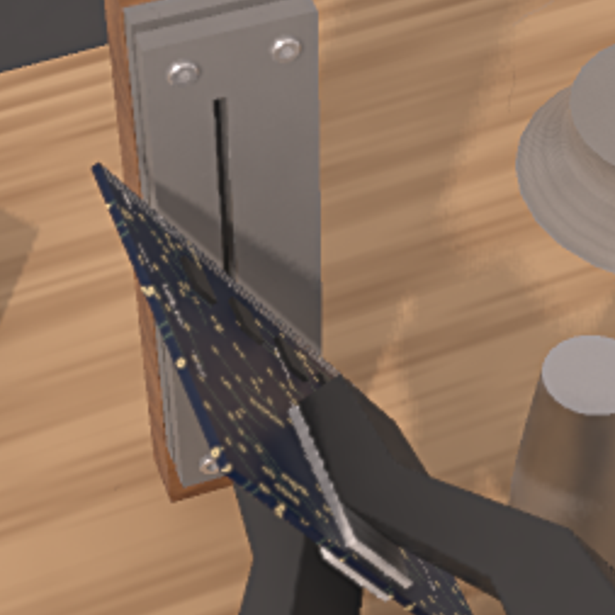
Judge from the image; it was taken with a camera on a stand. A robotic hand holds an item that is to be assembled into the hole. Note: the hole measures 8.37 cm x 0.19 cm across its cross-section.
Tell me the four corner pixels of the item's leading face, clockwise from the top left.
(97, 173), (105, 167), (359, 389), (352, 394)
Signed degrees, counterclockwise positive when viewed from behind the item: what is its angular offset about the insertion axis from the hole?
+30.5
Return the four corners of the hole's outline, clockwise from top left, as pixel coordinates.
(214, 108), (226, 105), (245, 433), (234, 436)
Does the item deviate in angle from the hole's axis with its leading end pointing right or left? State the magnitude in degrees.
0.6° left
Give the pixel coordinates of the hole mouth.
(230, 284)
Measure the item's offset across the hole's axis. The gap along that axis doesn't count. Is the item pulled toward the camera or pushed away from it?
pulled
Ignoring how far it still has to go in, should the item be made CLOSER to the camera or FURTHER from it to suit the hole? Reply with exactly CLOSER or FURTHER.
FURTHER
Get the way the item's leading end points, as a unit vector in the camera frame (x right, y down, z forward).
[-0.38, -0.71, 0.59]
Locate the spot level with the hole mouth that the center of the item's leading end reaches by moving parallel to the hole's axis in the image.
(230, 270)
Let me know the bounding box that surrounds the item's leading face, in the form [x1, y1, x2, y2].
[97, 167, 359, 394]
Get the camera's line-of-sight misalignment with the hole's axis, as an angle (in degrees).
49.8
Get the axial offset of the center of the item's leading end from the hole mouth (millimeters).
5
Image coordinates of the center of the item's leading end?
(239, 290)
